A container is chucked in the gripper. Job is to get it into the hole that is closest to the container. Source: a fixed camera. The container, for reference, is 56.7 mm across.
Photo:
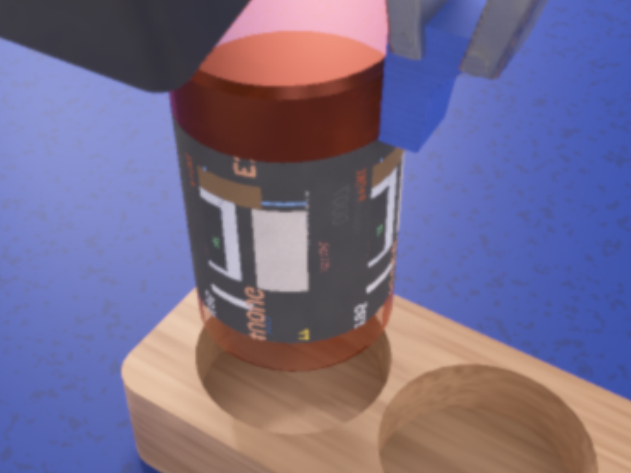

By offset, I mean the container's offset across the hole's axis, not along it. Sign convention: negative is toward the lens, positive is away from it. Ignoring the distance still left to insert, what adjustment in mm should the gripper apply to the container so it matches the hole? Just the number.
-5.2

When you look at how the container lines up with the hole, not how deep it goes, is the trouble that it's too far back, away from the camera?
Yes

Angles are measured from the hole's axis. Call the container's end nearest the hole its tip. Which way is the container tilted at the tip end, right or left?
Right

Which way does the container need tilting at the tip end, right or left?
Left
